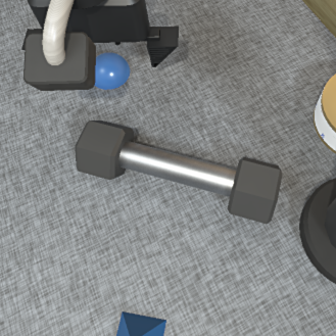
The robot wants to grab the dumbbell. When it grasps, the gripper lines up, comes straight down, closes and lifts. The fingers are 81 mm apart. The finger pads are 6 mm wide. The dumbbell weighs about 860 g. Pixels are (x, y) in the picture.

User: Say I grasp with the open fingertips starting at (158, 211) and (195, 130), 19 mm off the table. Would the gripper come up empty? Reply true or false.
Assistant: false
